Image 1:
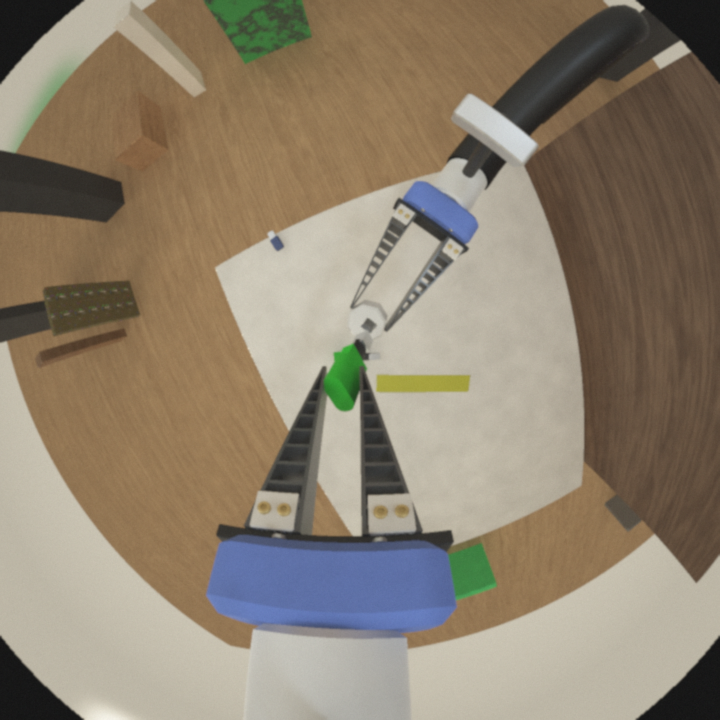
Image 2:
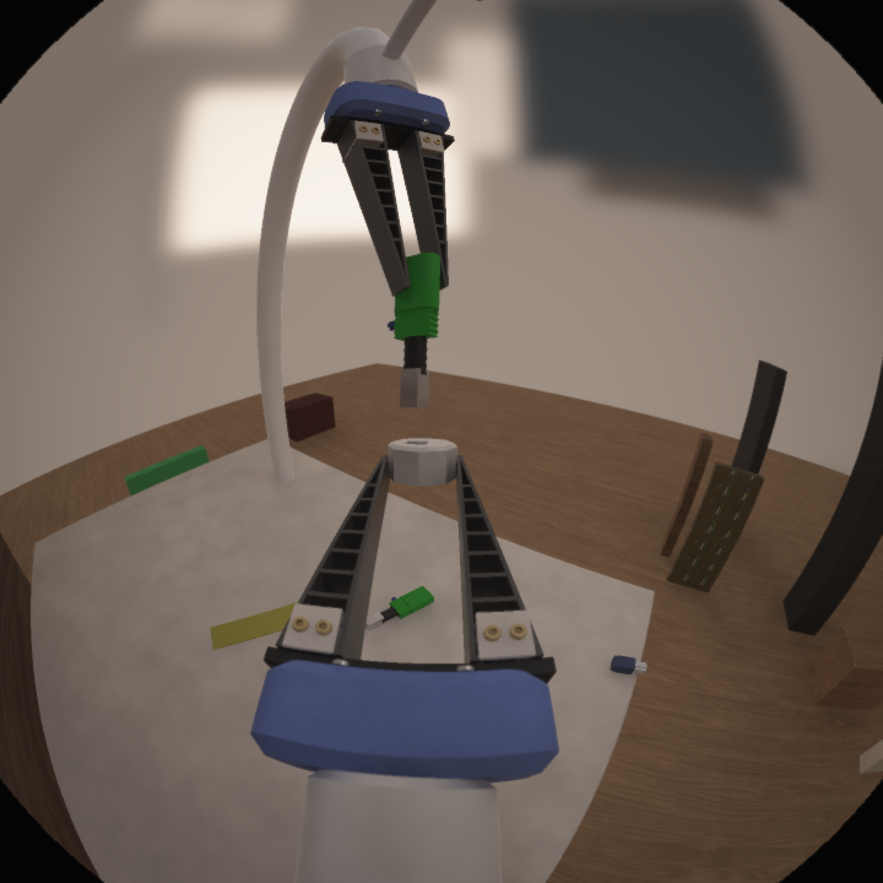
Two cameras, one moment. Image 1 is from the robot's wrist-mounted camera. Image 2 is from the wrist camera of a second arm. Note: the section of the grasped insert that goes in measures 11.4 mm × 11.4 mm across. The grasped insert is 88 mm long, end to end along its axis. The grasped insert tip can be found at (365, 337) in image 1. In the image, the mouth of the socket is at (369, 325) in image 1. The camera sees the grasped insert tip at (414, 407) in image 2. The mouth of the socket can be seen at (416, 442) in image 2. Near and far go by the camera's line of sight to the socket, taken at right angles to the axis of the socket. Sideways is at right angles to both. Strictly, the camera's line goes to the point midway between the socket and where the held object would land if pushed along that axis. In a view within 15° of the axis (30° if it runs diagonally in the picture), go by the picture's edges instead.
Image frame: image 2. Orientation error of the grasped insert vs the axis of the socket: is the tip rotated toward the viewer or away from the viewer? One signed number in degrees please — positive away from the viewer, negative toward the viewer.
-3
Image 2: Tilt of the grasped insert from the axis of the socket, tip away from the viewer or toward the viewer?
toward
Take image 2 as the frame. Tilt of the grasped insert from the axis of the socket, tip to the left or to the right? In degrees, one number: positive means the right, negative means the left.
0
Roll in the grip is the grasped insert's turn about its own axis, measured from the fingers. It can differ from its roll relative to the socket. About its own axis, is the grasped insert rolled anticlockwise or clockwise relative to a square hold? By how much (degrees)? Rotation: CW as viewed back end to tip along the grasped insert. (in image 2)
anticlockwise, 28 degrees
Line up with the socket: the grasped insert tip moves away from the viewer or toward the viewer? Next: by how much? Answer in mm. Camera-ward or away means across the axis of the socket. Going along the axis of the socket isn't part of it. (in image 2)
toward, 4.0 mm
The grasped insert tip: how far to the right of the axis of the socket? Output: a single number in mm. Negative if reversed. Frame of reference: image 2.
-1.2
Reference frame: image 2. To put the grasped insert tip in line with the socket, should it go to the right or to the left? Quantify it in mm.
right, 1.2 mm
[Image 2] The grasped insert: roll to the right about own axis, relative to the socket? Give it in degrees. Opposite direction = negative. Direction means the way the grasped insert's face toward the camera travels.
-27
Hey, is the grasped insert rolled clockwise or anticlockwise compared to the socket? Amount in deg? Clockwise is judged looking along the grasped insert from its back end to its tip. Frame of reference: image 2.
clockwise, 27 degrees
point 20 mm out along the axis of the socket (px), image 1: (365, 333)
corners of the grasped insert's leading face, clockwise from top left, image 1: (356, 334), (367, 330), (373, 340), (362, 344)
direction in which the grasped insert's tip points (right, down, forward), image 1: [0.21, -0.48, 0.85]
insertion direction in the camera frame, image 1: [0.18, -0.45, 0.88]
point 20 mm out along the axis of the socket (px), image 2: (416, 406)
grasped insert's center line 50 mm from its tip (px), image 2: (416, 319)
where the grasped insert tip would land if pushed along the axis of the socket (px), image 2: (413, 441)
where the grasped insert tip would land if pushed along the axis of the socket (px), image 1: (368, 329)
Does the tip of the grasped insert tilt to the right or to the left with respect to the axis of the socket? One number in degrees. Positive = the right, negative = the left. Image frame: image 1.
1
